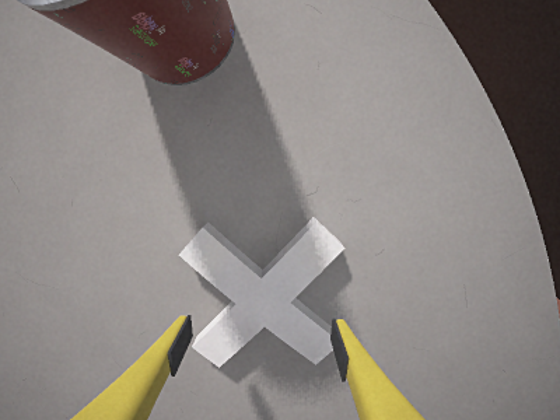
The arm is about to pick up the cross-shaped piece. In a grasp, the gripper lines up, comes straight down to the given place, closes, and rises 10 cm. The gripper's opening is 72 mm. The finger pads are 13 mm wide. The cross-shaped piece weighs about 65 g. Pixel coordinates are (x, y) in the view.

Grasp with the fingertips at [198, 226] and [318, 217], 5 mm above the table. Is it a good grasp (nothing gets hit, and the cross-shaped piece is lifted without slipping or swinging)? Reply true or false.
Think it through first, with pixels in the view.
Way in: a finger hits the cross-shaped piece at [322, 231].
Answer: false
